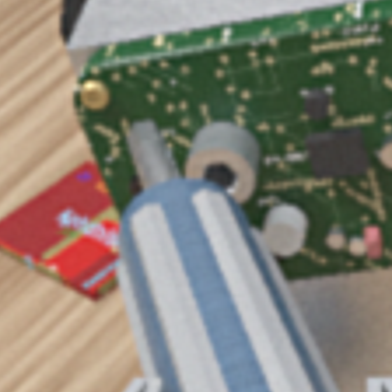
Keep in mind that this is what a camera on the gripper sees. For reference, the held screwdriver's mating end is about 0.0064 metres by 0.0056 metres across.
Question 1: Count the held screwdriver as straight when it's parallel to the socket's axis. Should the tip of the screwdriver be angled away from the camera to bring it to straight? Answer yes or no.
no
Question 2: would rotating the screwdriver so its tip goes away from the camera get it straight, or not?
no
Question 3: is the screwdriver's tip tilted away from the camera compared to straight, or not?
yes
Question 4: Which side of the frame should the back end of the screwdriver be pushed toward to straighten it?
Left
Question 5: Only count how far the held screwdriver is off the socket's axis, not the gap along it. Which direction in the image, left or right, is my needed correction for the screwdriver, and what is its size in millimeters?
Right, 15.0 mm
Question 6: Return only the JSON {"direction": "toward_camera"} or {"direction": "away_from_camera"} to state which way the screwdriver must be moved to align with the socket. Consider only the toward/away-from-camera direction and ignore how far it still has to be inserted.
{"direction": "away_from_camera"}
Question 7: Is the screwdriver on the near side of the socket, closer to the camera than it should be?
Yes
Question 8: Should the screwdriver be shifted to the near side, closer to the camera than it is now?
No
